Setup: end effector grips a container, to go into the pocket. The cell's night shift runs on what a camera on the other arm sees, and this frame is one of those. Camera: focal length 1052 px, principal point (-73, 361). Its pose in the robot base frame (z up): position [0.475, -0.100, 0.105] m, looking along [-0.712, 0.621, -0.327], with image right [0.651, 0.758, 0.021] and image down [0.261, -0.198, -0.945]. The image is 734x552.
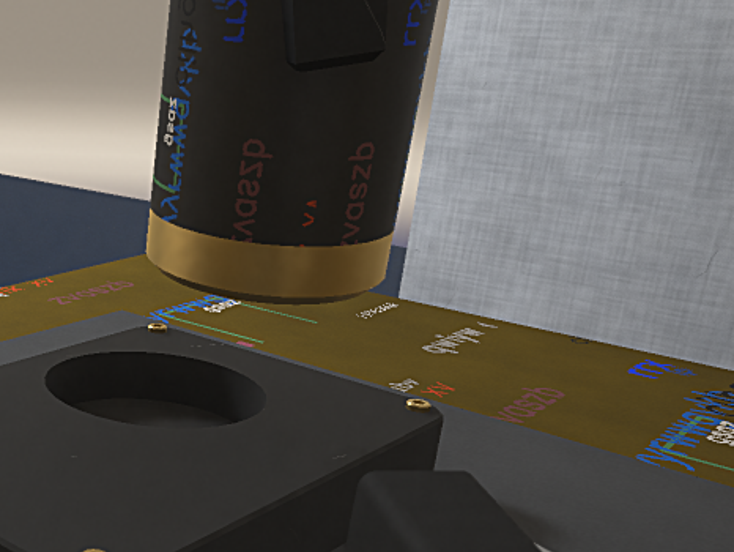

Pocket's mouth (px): (153, 386)
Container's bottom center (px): (260, 269)
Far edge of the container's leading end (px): (260, 241)
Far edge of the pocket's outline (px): (161, 353)
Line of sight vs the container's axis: 73°
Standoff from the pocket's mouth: 28 mm
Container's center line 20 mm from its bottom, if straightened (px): (275, 159)
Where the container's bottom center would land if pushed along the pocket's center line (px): (242, 413)
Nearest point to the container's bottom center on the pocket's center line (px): (166, 250)
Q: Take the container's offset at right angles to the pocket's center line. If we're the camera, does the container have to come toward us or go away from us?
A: away from us
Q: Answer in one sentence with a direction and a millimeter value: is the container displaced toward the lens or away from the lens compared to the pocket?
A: It is displaced 10 mm toward the lens.
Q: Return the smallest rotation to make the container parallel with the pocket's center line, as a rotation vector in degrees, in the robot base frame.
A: [-3, -3, 0]
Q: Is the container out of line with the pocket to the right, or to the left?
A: right
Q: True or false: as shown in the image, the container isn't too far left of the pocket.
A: True
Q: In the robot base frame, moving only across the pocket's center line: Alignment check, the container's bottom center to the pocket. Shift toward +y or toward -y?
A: -y
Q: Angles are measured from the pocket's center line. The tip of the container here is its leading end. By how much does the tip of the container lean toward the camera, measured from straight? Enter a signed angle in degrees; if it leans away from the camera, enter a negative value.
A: -4°
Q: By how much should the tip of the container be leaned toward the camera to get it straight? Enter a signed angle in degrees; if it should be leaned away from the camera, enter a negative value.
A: 4°
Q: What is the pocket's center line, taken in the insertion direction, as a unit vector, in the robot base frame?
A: [0.00, 0.00, -1.00]
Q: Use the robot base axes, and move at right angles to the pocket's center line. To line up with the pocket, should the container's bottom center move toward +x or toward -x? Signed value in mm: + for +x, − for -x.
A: -20
